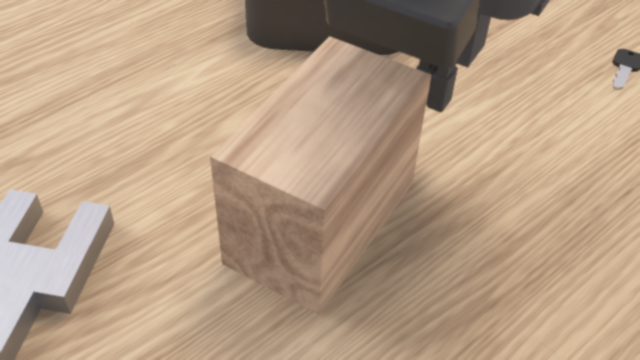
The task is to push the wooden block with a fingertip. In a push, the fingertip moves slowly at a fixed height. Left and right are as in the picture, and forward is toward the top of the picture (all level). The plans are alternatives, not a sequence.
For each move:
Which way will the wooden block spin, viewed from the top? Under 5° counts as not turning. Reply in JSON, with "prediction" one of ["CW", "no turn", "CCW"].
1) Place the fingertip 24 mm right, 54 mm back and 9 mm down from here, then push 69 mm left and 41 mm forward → {"prediction": "CCW"}
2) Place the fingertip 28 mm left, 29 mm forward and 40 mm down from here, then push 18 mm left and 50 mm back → {"prediction": "no turn"}
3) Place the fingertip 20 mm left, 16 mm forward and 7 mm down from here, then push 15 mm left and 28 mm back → {"prediction": "no turn"}
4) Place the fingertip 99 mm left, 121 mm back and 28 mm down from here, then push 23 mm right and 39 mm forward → {"prediction": "no turn"}
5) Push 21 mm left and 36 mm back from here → {"prediction": "CW"}
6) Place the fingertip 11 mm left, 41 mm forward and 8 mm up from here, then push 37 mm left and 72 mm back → {"prediction": "no turn"}
